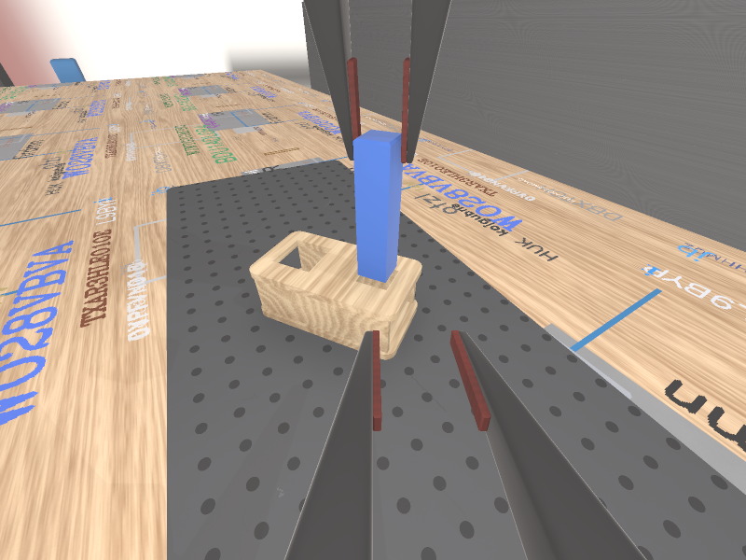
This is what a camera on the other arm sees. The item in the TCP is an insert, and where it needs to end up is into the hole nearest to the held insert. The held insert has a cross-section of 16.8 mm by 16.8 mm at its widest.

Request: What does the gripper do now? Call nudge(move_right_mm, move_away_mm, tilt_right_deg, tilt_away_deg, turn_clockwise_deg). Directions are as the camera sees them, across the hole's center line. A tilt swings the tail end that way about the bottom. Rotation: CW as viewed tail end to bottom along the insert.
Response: nudge(0.0, 2.0, 0, 0, 0)
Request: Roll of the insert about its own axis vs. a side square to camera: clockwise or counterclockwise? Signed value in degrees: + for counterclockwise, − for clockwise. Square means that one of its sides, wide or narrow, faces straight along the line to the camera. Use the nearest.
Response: -23
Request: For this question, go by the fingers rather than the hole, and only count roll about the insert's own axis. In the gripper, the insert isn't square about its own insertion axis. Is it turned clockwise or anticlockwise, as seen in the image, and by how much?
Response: clockwise, 13°
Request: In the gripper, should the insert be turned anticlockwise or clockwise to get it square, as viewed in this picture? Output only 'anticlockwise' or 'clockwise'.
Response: anticlockwise
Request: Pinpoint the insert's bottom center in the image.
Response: (377, 271)
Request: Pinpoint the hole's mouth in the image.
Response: (377, 275)
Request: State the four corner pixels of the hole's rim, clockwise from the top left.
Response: (369, 263), (398, 270), (386, 290), (355, 281)
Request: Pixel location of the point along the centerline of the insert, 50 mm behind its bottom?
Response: (378, 188)
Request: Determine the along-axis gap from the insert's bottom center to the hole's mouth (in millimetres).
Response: 4.7 mm
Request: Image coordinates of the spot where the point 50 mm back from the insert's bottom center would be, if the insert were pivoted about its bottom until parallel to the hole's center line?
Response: (378, 187)
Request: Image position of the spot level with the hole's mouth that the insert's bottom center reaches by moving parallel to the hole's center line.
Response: (377, 278)
